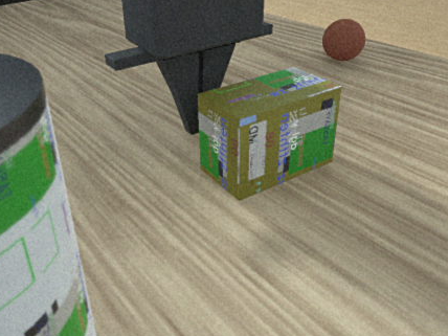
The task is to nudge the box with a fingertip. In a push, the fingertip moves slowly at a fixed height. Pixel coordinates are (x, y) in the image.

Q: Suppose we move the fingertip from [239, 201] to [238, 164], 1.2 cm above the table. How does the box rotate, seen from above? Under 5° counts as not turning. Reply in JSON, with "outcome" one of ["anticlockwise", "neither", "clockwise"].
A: {"outcome": "clockwise"}
